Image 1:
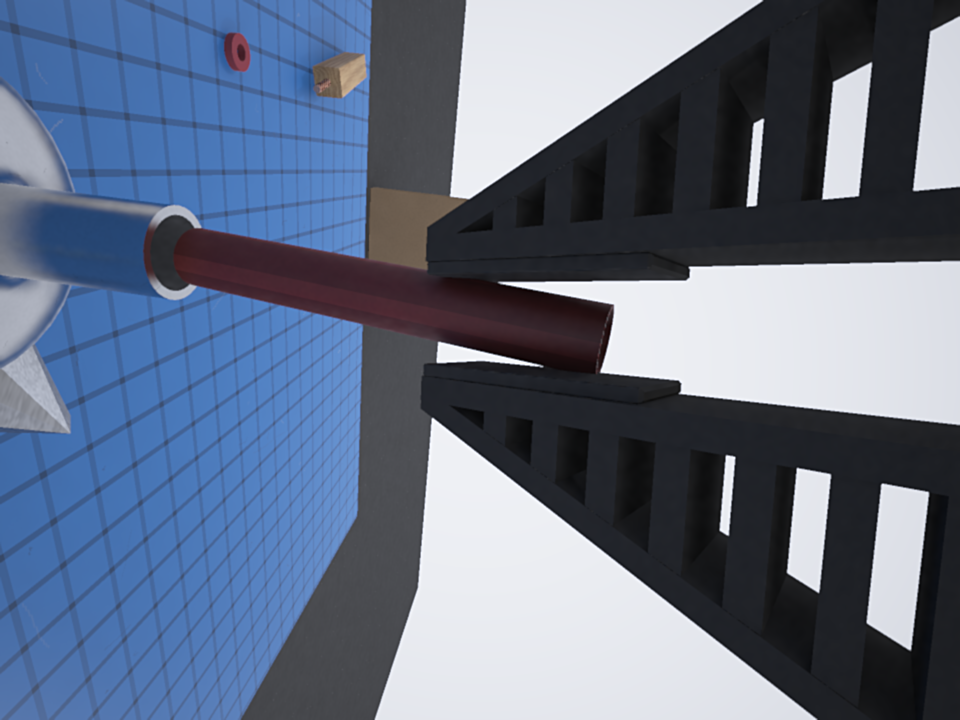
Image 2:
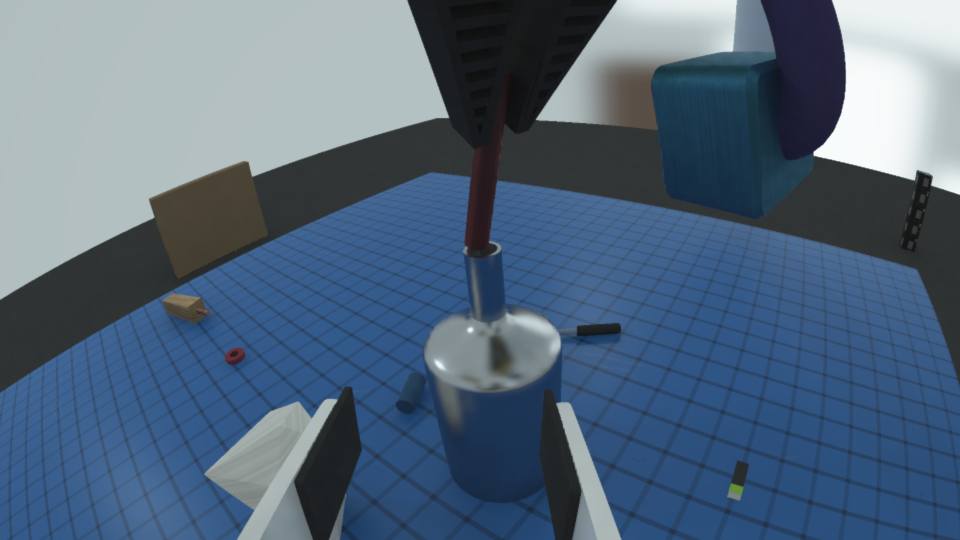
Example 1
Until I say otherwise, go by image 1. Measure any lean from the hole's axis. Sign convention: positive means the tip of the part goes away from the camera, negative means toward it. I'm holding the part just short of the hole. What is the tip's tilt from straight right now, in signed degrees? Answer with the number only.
14

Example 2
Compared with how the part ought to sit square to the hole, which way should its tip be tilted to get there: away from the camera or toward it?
Toward it

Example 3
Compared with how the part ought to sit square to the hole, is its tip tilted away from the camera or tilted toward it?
Away from the camera

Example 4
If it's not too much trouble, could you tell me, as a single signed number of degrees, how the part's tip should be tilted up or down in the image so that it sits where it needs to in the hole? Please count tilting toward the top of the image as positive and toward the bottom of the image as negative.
-3°

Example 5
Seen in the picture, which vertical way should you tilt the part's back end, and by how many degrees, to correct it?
Up, 3°

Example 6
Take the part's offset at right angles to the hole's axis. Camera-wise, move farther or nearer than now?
Nearer

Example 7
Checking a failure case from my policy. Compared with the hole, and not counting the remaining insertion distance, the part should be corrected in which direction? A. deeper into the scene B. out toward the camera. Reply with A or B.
B

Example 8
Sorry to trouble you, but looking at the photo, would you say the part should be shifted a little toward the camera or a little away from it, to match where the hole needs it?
toward
